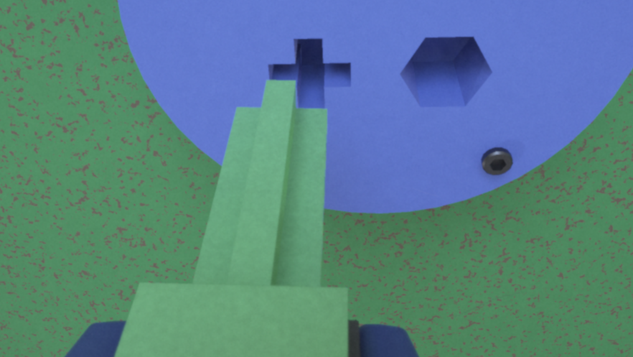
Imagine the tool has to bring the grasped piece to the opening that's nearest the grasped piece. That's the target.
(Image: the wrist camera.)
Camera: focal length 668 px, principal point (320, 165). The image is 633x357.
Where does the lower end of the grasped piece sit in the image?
(282, 119)

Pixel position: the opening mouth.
(309, 75)

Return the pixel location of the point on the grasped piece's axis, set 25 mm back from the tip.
(269, 209)

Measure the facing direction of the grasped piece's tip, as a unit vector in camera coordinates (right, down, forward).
[0.03, -0.59, 0.81]

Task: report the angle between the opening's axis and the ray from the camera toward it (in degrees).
30°

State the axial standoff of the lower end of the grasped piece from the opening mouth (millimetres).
20 mm

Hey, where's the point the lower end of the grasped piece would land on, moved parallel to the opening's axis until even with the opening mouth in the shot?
(288, 65)

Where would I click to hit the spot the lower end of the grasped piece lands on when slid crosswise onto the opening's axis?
(306, 130)

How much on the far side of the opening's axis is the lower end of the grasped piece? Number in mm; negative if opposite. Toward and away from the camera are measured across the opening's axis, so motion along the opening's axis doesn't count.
-2

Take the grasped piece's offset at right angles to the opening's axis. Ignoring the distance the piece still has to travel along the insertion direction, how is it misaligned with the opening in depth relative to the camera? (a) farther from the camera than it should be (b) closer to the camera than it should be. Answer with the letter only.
b

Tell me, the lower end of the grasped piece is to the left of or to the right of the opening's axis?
Left

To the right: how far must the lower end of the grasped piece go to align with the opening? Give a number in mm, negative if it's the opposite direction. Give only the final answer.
4

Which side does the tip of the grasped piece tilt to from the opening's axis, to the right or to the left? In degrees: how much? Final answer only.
Right, 1°

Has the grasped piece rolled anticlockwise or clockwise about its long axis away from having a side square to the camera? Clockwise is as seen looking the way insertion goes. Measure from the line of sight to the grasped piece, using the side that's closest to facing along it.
Anticlockwise

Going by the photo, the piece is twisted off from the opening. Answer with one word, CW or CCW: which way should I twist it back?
CCW

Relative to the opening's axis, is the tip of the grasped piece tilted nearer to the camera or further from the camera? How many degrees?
Further, 2°
